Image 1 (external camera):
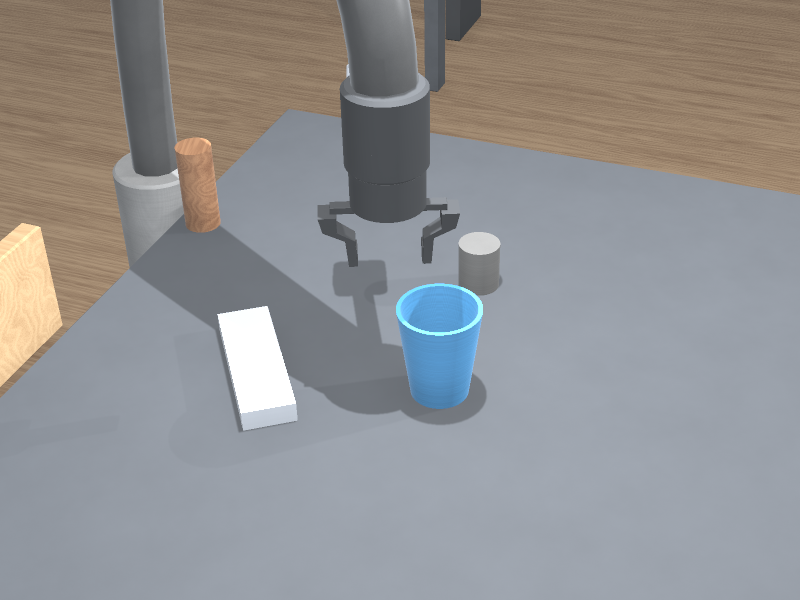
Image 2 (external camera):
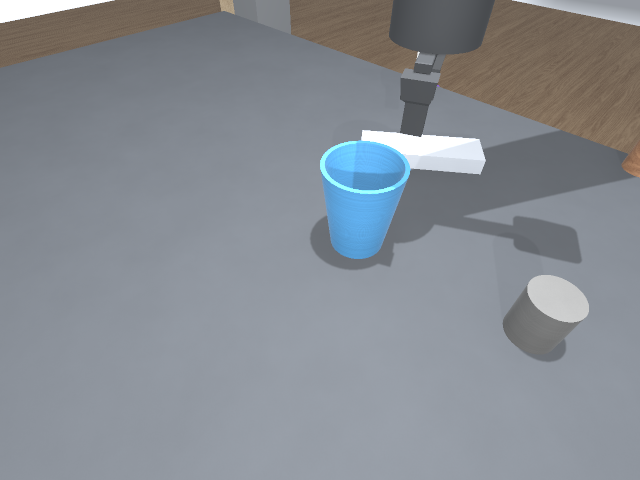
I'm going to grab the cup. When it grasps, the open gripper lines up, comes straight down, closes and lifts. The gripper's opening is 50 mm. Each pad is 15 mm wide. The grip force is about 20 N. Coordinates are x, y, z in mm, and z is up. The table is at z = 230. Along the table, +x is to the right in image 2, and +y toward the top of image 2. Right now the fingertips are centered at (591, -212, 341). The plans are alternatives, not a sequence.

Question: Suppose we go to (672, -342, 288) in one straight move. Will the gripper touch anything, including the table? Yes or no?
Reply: No

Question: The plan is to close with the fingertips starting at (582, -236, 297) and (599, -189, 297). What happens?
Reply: A finger hits the cup on the way in.

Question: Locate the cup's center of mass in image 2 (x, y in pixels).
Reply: (360, 207)
